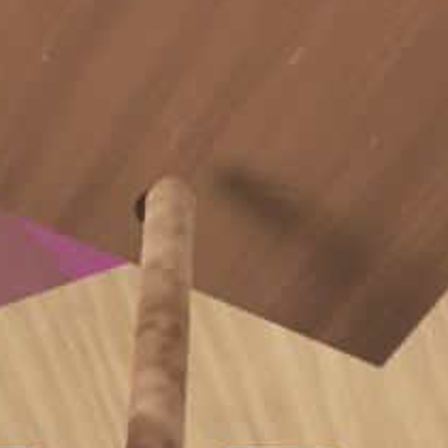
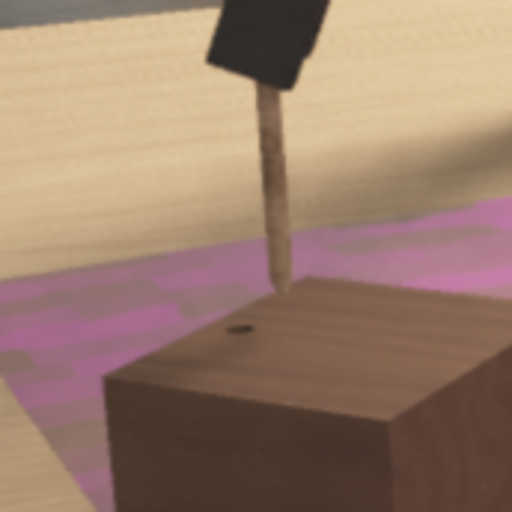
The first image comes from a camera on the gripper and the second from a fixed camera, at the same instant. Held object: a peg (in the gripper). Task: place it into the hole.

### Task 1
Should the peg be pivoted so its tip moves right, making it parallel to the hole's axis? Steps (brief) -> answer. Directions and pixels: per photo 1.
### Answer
Tip at x=171, y=183
30 mm back along its center line: x=157, y=411
If it were straight, that would be at x=178, y=412
The difference has a component of 20.9 px left
At about 12.52 px/mm, that's 20.9 / 12.52 = 1.7 mm
Its back end leans asin(1.7 / 30) = 3° that way, so its tip points right
Answer: no

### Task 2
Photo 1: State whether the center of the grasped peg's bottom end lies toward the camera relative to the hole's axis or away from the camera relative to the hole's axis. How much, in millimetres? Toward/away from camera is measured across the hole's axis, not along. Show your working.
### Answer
Photo 1: tip at x=171, y=183, hole at x=160, y=209
Photo 2: tip at x=282, y=293, hole at x=240, y=329
Let g be the gap along the axis, d the offset away from photo 1's camera, and s the offset to the right in photo 1
s ≈ 1.1 mm
In photo 1 it looks -2.4 mm out along the axis: 0.62 g + 0.78 d = -2.4
In photo 2 it looks 5.9 mm out along the axis: 0.95 g + 0.04 d - 0.3 s = 5.9
Solving: g = 6.9 mm, d = -8.6 mm
Answer: toward, 8.6 mm

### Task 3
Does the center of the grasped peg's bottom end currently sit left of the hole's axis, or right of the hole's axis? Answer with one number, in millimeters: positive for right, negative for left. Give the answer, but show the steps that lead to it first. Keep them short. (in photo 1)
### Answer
Tip at x=171, y=183, hole at x=160, y=209
Gap along the axis ≈ 6.8 mm
Pushed straight in, it lands at x=170, y=140
Its miss has a component of 11.4 px right
Scale that way ≈ 10.21 px/mm
Offset = 11.4 / 10.21 = 1.1 mm
Answer: 1.1
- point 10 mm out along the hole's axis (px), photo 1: x=162, y=274
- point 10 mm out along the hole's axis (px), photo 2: x=235, y=277
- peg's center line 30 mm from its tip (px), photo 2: x=270, y=131
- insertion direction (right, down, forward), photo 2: [0.07, 0.98, 0.20]
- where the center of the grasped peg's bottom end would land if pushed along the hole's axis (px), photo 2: x=285, y=329
